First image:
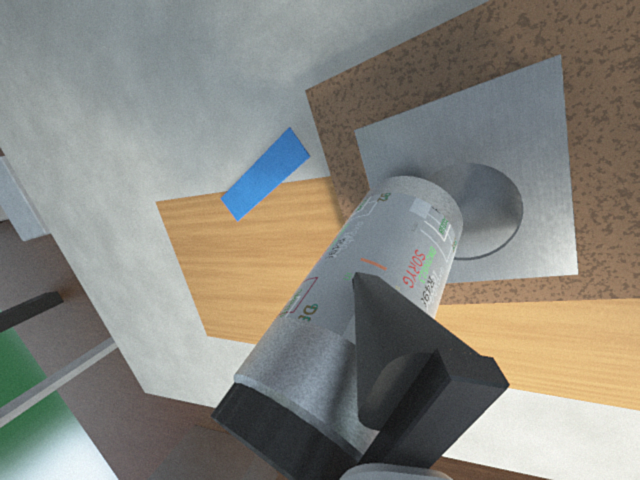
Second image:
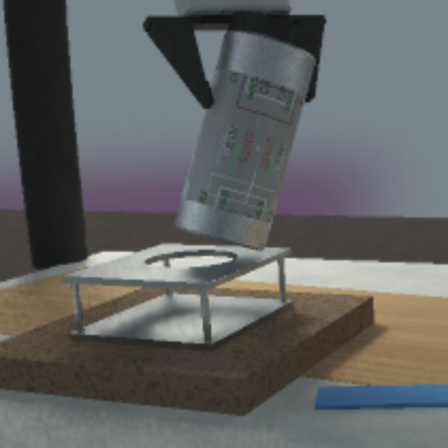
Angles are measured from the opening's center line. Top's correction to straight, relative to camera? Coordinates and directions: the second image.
7° toward the camera.
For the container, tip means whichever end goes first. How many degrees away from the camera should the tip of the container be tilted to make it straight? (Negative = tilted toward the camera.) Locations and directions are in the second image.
7°
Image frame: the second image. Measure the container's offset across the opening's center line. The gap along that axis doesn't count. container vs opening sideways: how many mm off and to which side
20.0 mm, right
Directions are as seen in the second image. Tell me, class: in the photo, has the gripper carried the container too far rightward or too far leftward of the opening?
It has carried it too far rightward.
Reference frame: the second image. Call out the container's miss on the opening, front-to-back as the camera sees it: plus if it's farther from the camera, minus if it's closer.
-22.1 mm
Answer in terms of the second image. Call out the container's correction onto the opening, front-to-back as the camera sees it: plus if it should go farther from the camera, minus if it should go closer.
+22.1 mm
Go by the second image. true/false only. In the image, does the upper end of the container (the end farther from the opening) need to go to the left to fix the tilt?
true
